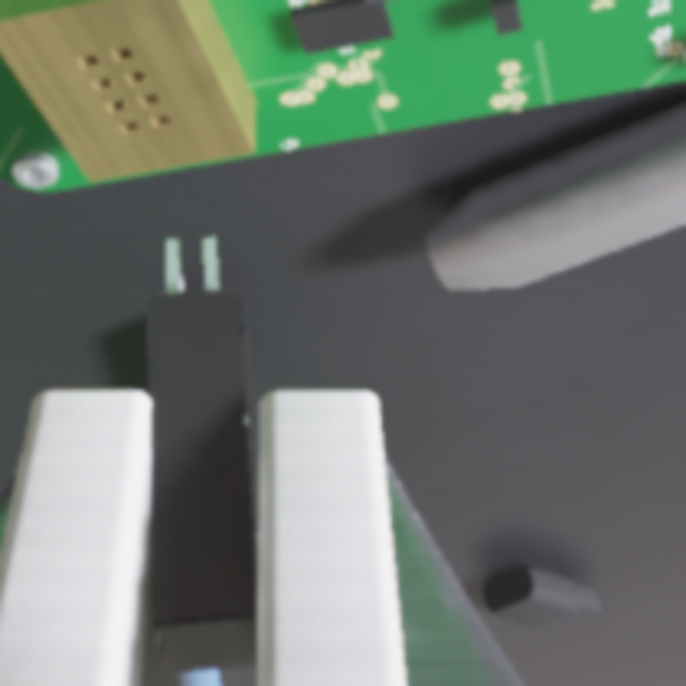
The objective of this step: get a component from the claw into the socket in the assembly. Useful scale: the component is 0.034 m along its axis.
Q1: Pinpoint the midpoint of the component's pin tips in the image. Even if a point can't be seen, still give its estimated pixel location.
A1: [193, 270]

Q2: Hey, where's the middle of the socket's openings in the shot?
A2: [126, 93]

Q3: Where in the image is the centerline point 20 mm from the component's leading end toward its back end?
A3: [202, 473]

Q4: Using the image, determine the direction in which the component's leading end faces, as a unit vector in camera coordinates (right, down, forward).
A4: [-0.08, -0.78, 0.62]

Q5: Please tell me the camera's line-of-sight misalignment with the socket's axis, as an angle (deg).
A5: 50

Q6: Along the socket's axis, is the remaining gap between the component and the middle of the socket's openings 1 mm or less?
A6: No

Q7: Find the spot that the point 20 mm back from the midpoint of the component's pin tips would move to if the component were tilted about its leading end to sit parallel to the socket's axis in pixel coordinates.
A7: [182, 471]

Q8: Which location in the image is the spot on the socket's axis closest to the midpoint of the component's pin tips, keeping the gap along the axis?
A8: [112, 221]

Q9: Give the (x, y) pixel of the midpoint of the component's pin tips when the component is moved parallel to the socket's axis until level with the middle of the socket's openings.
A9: [200, 145]

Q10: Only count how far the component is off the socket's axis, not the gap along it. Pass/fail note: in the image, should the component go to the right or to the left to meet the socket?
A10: To the left

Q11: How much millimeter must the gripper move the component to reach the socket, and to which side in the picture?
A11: 8 mm to the left

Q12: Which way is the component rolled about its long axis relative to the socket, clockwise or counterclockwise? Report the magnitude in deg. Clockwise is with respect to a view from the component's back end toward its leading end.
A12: 16 deg clockwise

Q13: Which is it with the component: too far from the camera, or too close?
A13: Too far from the camera, 8 mm.

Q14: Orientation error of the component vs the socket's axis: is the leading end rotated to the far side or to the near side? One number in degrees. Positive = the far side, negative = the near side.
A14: -1

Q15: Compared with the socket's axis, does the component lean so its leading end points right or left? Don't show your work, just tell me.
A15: Left

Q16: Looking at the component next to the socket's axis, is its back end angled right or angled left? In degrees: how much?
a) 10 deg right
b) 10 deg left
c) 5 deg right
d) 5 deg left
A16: c

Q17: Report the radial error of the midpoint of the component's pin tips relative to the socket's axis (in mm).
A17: 11
